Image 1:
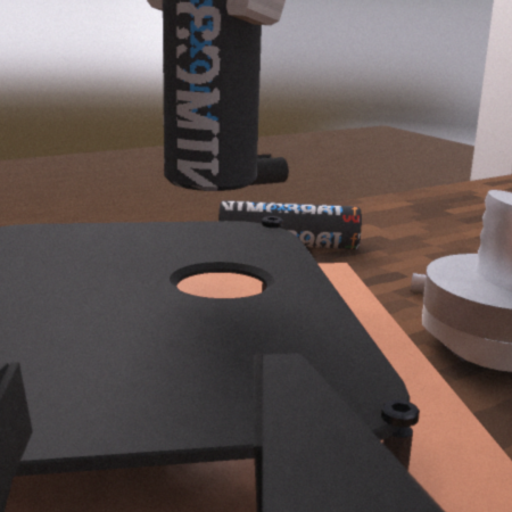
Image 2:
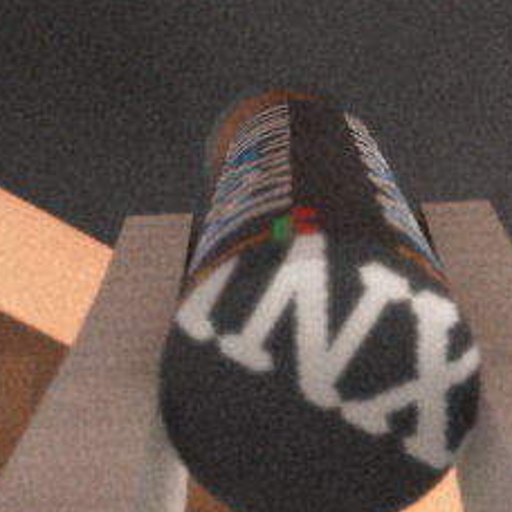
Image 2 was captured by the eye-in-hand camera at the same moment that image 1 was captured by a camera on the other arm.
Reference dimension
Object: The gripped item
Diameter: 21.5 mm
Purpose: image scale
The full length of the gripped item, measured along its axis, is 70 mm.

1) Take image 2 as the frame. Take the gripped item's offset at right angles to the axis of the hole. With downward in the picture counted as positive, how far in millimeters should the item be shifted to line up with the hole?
+2.2 mm

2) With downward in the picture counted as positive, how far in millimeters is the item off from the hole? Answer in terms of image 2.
-2.2 mm

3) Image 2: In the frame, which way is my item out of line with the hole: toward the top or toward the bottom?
top

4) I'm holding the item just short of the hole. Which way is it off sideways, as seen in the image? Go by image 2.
Right.

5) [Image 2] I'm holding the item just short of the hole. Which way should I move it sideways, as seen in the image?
Left.

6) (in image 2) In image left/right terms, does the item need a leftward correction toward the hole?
Yes
